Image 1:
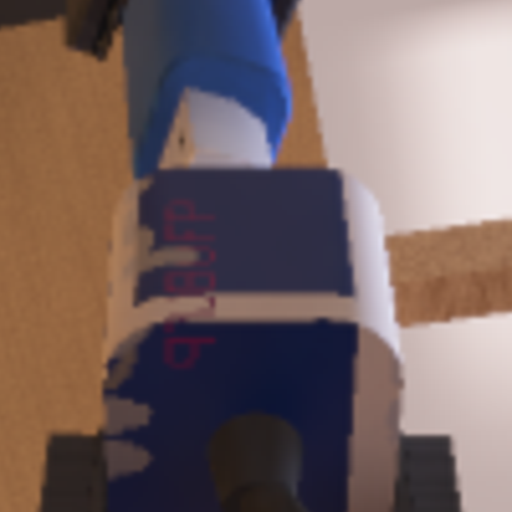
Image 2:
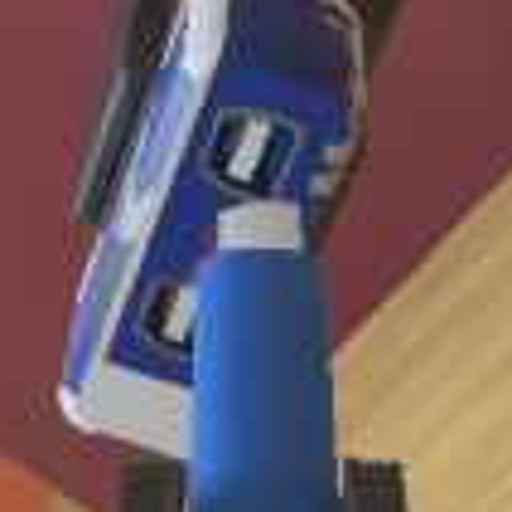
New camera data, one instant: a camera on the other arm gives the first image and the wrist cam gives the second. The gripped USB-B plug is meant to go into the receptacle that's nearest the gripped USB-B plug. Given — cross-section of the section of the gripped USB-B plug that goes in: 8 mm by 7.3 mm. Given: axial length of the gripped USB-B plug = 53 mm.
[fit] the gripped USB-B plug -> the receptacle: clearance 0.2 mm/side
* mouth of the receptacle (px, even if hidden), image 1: (248, 279)
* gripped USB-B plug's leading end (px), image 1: (221, 203)
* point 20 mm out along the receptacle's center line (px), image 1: (242, 147)
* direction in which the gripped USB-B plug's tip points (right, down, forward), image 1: [0.06, 0.62, -0.79]
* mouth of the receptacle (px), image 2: (249, 153)
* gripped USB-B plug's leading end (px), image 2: (258, 237)
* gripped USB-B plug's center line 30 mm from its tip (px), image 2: (261, 445)
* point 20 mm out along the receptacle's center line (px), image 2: (244, 254)
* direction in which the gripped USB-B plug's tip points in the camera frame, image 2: [0.01, -0.72, 0.69]
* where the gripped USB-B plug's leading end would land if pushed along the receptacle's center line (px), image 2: (260, 171)
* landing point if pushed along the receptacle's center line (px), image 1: (224, 295)
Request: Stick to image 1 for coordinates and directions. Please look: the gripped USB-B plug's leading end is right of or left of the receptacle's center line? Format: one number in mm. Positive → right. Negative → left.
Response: -2
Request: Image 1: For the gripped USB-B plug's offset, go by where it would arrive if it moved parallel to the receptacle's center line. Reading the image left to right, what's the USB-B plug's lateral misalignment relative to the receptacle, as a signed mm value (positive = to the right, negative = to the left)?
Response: -2 mm
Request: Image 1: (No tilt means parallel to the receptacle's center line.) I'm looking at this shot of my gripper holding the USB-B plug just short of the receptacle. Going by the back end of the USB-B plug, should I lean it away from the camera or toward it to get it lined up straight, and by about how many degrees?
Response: Toward the camera, 4°
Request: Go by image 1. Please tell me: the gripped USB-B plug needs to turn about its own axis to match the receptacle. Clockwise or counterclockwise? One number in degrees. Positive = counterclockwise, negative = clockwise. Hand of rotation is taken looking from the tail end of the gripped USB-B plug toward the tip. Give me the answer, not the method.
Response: -18
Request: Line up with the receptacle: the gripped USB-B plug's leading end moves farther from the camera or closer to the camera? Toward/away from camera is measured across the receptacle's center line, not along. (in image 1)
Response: closer
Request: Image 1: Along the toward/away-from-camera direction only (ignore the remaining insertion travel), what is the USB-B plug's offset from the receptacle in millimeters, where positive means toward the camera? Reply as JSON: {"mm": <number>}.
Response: {"mm": -1}
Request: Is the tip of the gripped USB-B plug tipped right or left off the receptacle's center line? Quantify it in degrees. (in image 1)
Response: right, 3°
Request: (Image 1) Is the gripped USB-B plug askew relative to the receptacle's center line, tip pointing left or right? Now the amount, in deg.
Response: right, 3°
